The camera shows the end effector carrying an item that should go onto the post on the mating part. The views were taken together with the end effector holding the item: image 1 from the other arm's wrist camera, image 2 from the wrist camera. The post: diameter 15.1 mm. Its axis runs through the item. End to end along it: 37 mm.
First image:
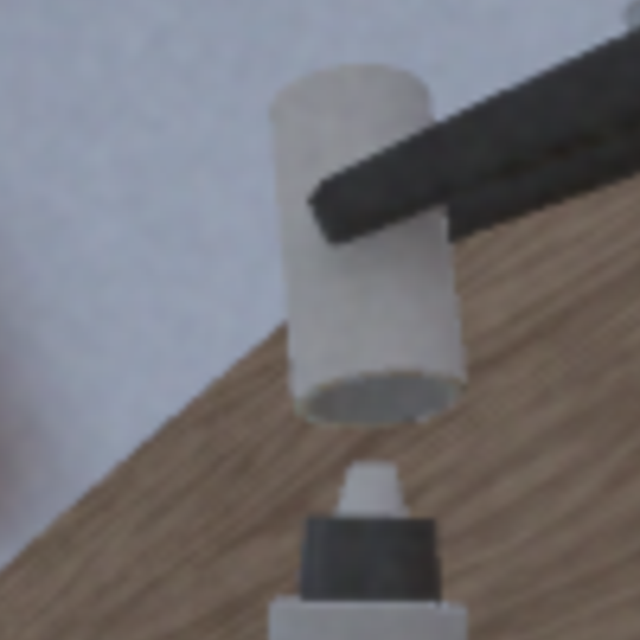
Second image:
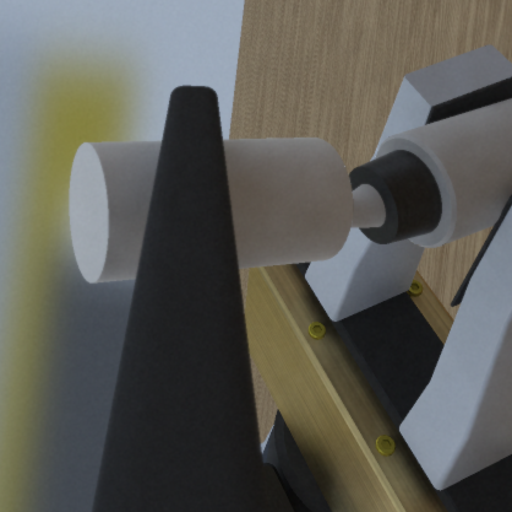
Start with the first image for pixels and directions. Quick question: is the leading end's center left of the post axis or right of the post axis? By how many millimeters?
Right, 0.7 mm
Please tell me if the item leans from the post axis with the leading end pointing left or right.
Right
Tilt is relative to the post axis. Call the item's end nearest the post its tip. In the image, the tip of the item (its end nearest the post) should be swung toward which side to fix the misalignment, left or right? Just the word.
left
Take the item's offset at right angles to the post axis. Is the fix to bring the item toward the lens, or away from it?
Toward the lens, 7.9 mm.
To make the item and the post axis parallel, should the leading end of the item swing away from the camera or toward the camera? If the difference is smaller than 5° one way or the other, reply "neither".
Away
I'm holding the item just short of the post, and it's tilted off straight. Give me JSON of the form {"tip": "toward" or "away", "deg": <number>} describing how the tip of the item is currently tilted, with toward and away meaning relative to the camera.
{"tip": "toward", "deg": 11}
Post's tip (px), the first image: (372, 465)
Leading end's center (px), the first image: (381, 401)
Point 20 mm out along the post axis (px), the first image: (379, 274)
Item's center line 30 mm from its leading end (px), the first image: (355, 156)
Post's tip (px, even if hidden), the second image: (343, 214)
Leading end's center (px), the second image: (316, 198)
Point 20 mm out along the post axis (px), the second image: (238, 251)
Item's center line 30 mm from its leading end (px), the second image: (134, 209)
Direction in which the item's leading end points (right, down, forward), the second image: [0.93, -0.01, 0.38]
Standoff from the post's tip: 7.6 mm
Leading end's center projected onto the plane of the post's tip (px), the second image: (356, 185)
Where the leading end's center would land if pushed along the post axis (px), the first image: (378, 471)
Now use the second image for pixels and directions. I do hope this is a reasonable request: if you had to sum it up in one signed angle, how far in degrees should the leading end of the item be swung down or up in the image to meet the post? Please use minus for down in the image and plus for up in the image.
+12°
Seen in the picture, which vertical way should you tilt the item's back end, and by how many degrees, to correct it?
Down, 12°
